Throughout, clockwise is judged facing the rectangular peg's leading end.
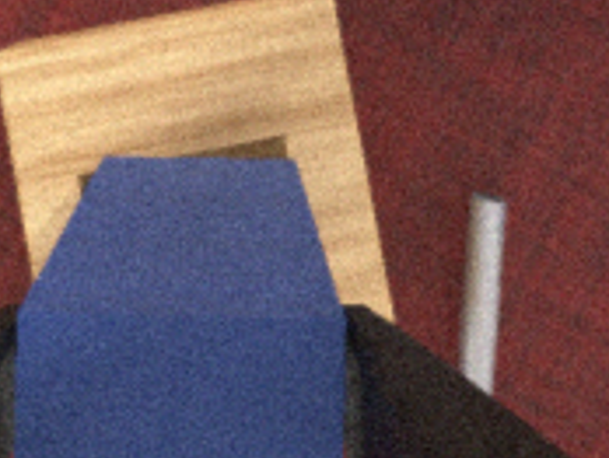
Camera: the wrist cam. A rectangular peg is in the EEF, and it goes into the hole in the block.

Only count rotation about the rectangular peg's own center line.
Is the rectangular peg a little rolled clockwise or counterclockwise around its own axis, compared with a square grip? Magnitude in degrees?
Counterclockwise, 1 degree
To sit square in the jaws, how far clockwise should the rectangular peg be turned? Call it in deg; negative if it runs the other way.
1
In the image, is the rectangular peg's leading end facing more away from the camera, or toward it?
Away
